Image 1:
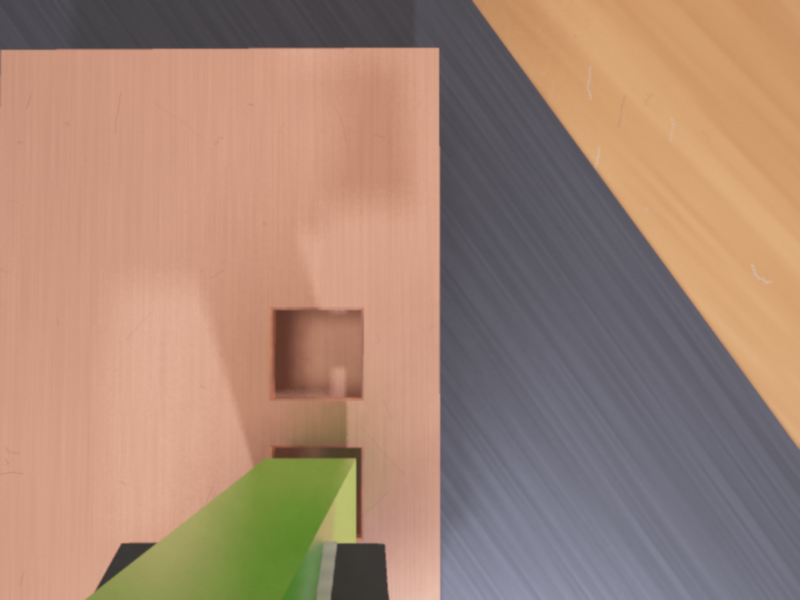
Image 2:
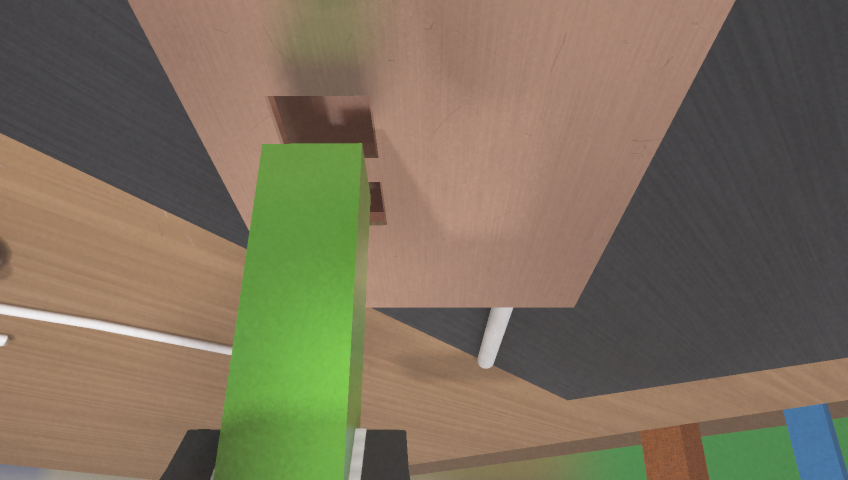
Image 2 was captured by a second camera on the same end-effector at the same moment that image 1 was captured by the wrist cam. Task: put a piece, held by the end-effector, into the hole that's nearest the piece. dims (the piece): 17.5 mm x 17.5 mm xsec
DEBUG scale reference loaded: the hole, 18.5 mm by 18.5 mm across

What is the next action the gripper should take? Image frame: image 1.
It's lined up and straight, so push it straight in.
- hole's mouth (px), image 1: (316, 493)
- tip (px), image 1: (310, 504)
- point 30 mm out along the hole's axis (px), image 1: (292, 529)
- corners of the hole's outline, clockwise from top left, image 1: (271, 447), (361, 447), (361, 538), (271, 538)
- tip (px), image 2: (319, 171)
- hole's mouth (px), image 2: (325, 129)
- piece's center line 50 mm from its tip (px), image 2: (294, 448)
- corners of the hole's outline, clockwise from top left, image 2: (267, 97), (368, 97), (376, 156), (287, 157)
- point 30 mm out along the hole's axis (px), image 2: (311, 268)
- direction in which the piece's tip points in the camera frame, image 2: [0.00, -0.88, 0.47]
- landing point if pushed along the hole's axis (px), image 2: (324, 128)
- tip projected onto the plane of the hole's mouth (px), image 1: (317, 493)
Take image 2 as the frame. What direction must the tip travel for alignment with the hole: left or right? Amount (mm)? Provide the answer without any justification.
right, 0.2 mm
